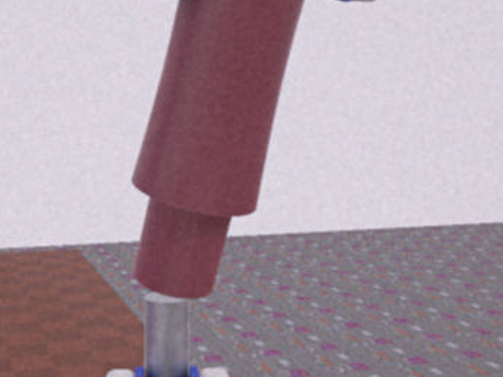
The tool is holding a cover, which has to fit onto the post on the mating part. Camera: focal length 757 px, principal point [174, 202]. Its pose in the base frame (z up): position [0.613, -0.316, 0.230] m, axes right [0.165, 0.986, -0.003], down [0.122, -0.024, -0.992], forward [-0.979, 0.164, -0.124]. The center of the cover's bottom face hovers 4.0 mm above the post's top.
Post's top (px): [166, 297]
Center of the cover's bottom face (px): [172, 280]
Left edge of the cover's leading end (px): [132, 272]
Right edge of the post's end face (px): [189, 296]
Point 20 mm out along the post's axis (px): [166, 181]
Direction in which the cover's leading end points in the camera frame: [-0.22, 0.93, 0.30]
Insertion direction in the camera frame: [0.00, 0.99, 0.12]
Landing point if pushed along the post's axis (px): [172, 304]
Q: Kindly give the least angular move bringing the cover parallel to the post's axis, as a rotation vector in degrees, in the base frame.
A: [11, -12, 0]
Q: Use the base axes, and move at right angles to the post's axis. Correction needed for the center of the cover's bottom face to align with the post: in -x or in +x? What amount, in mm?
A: -x, 5 mm
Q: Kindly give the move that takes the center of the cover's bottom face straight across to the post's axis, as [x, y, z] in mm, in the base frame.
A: [-5.0, -0.2, 0.0]
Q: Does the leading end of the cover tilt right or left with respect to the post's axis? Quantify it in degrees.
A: Left, 13°
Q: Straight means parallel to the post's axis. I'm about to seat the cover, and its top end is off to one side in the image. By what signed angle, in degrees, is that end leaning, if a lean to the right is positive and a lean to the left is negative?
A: 13°
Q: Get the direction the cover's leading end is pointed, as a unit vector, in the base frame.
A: [-0.21, -0.19, -0.96]
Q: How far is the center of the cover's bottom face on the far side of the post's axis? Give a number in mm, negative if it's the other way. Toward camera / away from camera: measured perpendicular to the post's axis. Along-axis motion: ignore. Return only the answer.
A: -5
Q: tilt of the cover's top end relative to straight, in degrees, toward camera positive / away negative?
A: +11°
